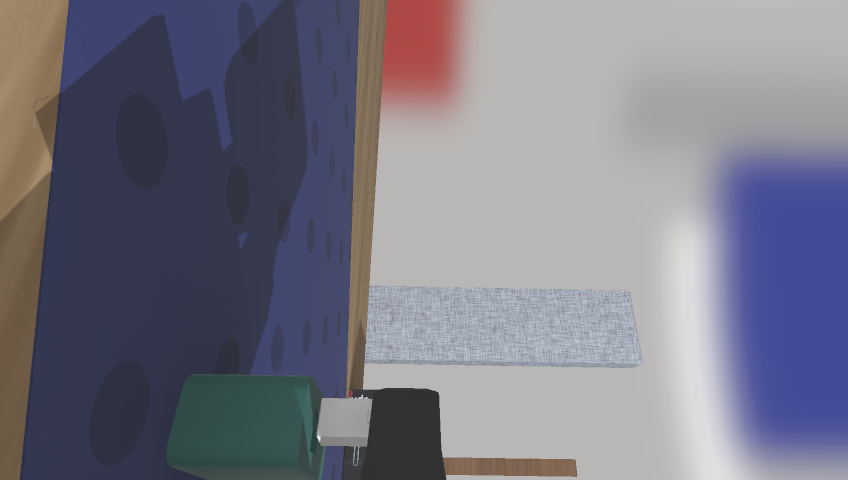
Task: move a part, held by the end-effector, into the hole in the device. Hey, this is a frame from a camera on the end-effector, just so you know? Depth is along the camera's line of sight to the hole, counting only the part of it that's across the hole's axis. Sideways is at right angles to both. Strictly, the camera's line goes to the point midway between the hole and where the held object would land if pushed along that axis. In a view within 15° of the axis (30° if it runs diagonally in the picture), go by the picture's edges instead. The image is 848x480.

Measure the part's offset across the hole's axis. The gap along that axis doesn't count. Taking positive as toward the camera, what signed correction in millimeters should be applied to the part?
-2.6 mm

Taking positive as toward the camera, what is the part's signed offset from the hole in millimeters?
+2.6 mm

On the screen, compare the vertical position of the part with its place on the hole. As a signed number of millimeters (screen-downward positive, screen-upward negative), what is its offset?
-2.5 mm

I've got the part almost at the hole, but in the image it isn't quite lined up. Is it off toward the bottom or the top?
top

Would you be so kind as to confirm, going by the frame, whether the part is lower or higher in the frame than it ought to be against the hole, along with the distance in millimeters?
Higher, 2.5 mm
